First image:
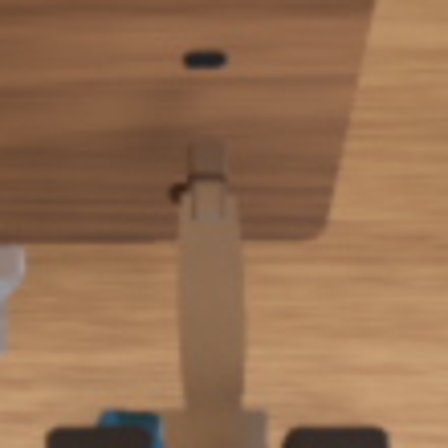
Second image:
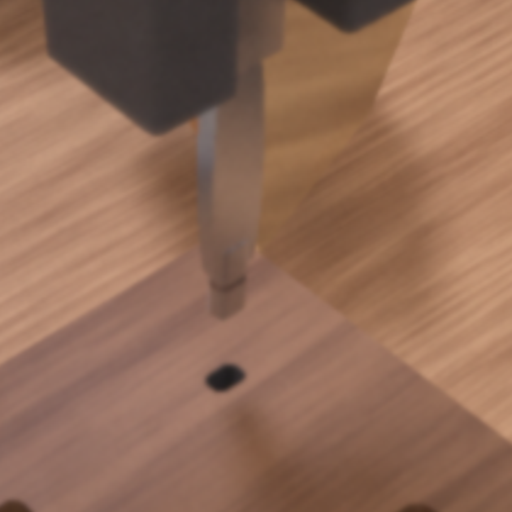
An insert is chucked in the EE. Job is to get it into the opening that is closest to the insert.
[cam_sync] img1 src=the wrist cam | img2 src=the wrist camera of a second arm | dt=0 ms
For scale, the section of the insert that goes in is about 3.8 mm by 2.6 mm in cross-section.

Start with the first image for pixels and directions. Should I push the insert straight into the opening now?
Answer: Yes. It's lined up and straight, so guide it straight in.

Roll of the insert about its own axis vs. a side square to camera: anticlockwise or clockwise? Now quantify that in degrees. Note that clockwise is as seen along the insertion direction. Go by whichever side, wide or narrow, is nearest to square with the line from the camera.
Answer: Unclear from this view: somewhere between 31.0 degrees clockwise and 15.0 degrees anticlockwise. I'd look again from closer, or from another side.

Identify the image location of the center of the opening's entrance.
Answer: (204, 60)

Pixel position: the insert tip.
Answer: (206, 146)

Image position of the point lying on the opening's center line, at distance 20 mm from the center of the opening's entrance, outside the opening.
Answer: (210, 233)

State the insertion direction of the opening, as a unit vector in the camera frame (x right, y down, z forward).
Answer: [0.00, -0.95, 0.33]

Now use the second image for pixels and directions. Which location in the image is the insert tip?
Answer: (227, 308)

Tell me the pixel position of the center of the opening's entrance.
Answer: (225, 377)

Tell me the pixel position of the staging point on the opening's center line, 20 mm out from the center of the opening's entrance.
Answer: (228, 230)

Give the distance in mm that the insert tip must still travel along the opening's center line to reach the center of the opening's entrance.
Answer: 10.2 mm

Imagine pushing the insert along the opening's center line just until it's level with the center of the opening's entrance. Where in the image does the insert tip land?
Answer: (225, 379)

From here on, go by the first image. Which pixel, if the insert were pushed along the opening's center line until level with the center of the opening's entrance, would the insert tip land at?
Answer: (203, 61)

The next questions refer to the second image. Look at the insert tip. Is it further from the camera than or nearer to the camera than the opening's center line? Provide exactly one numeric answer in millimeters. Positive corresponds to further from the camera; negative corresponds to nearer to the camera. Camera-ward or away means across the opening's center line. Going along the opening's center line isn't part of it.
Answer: -0.2
